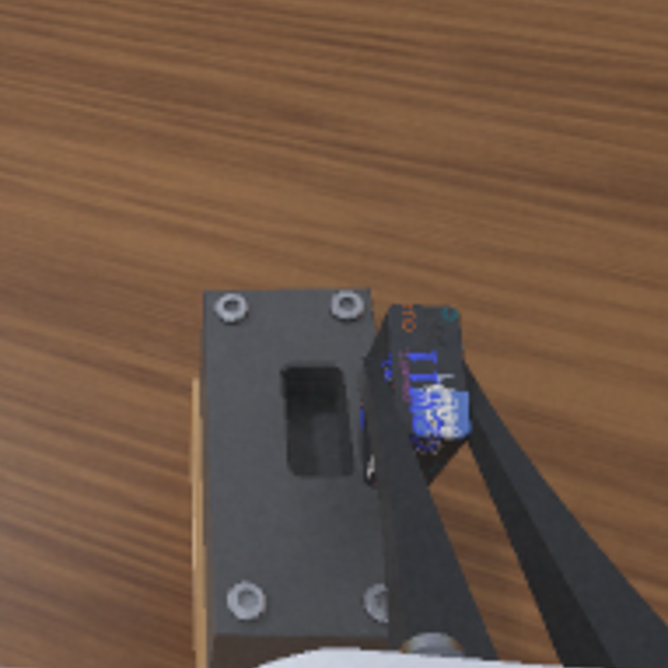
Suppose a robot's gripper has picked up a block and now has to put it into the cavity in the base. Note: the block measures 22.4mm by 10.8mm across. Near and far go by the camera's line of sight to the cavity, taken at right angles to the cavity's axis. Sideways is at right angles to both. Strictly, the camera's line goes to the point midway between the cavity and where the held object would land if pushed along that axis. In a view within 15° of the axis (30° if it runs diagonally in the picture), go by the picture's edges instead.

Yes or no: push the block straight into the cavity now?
No. Swing the block's tail end 2° left, pivoting on its bottom. Twist it 3° counterclockwise, as seen from its tail end. Shift the block 12.5 mm left and 2.7 mm farther from the camera. Then push it straight in.
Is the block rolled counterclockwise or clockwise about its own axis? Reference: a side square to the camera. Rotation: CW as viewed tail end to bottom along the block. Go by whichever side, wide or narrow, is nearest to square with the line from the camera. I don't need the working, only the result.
counterclockwise
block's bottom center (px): (392, 428)
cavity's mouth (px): (319, 417)
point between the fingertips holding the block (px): (409, 369)
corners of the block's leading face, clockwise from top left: (357, 369), (419, 372), (429, 491), (363, 487)
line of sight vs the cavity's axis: 28°
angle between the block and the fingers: 57°
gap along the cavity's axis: 10.8 mm
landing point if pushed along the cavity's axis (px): (379, 454)
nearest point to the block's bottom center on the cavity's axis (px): (327, 390)
